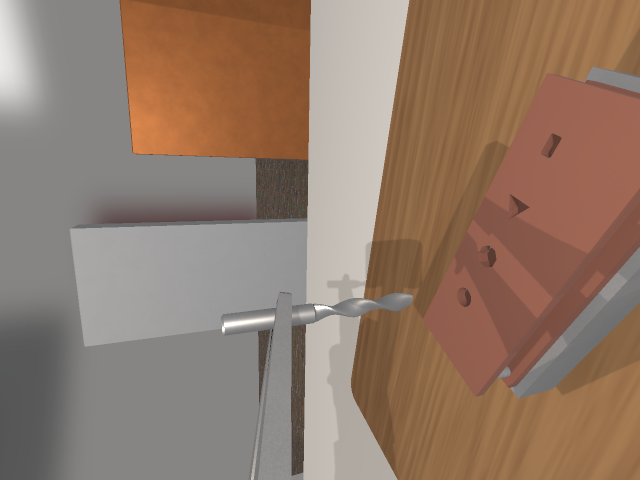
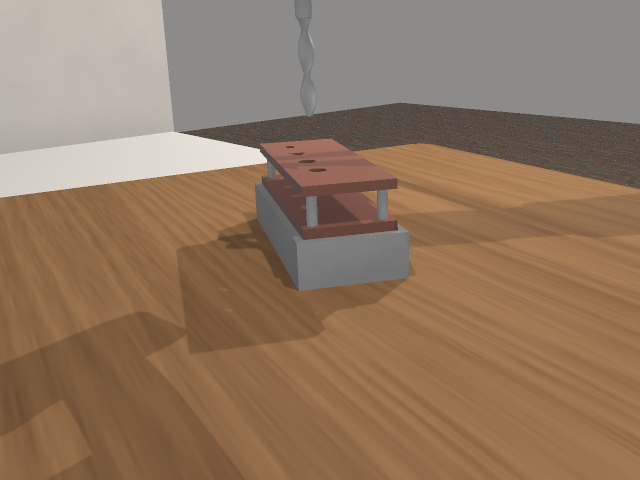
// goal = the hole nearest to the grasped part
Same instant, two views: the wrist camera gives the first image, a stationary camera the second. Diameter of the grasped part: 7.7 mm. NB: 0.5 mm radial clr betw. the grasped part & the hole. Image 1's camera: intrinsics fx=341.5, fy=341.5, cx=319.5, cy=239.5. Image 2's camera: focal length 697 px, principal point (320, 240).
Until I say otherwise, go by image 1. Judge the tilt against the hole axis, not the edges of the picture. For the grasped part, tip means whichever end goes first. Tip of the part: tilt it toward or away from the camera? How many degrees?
Away, 3°
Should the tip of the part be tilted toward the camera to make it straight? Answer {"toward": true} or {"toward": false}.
{"toward": false}
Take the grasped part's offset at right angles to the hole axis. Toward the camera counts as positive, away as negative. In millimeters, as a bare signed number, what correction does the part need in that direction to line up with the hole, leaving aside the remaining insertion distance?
3.0
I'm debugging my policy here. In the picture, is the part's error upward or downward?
Upward
